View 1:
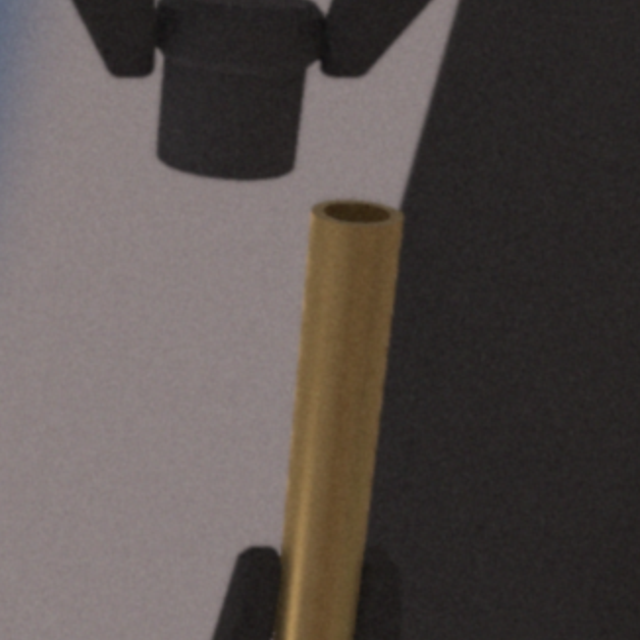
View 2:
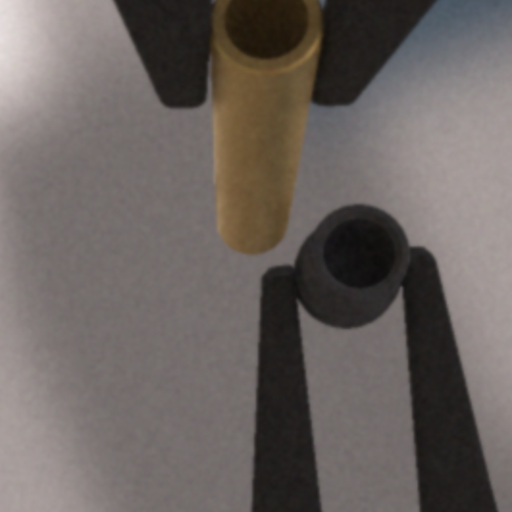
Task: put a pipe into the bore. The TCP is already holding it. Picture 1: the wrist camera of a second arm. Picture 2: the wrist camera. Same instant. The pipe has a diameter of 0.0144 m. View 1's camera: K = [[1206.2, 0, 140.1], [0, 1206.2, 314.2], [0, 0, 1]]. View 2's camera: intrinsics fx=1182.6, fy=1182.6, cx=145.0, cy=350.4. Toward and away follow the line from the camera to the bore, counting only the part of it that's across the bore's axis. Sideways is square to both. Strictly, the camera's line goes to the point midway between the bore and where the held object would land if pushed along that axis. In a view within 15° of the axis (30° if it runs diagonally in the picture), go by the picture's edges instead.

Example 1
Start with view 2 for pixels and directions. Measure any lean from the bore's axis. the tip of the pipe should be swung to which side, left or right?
left
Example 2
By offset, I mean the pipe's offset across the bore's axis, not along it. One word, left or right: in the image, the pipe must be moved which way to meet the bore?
right
